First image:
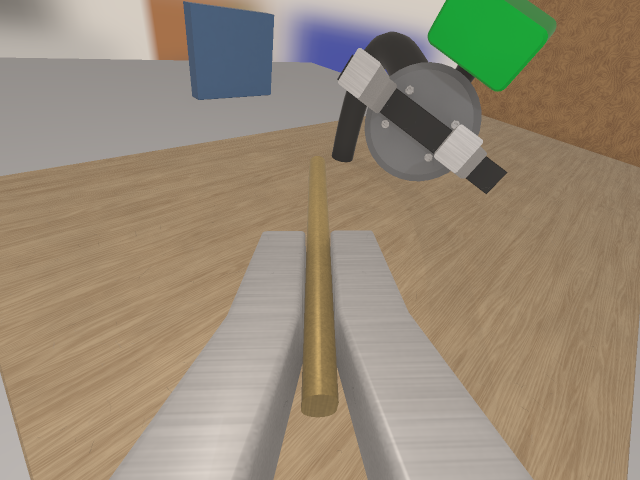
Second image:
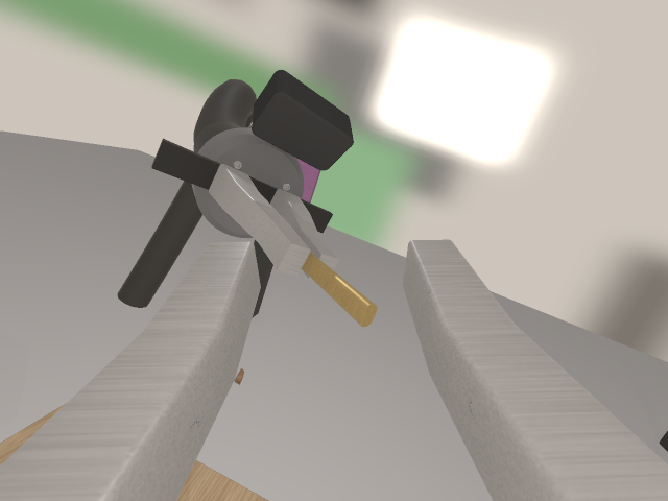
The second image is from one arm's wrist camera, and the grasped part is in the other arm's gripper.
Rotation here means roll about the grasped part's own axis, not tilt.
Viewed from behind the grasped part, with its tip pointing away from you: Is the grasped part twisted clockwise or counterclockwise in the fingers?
clockwise
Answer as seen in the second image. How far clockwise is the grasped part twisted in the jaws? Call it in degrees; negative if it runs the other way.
-4.6
